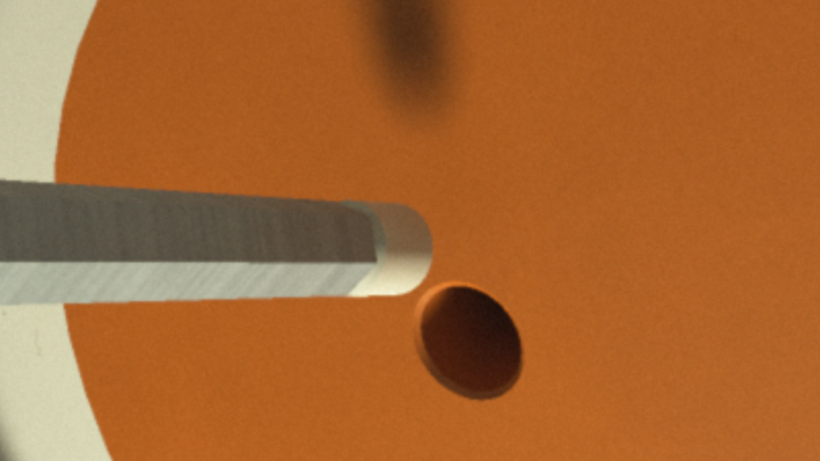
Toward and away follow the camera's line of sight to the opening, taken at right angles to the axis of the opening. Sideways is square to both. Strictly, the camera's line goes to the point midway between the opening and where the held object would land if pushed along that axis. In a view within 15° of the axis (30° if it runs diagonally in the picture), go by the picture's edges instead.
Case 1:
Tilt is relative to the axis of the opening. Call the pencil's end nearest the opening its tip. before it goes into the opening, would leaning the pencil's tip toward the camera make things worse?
no
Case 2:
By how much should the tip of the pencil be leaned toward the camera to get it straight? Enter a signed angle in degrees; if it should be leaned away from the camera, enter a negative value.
11°
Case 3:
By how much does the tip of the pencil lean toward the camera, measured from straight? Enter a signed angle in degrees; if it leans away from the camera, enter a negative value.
-11°
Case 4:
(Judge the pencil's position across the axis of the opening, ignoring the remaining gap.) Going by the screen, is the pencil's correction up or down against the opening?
The correction is down on the screen.
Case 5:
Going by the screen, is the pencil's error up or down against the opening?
The error is up on the screen.
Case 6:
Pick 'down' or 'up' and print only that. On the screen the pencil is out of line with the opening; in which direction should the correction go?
down
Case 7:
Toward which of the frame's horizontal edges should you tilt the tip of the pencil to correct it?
Toward the top edge
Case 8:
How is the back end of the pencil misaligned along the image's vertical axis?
Tilted up
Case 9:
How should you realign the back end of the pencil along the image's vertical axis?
Tilt it down
